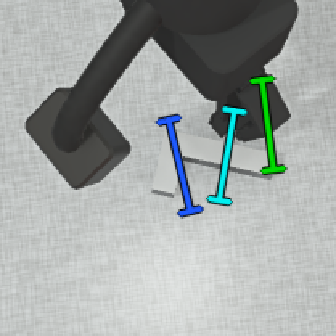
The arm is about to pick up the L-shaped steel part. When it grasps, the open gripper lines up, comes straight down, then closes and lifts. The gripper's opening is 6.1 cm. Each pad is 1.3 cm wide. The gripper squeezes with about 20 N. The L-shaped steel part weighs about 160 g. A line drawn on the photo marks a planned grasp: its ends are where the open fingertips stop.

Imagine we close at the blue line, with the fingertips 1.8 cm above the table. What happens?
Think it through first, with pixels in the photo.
Open fingertips: [168, 120] and [190, 211]
Way in: clear.
Between the pads: nothing. They close 0.4 cm short of it.
Answer: The fingers miss it, and close on air.
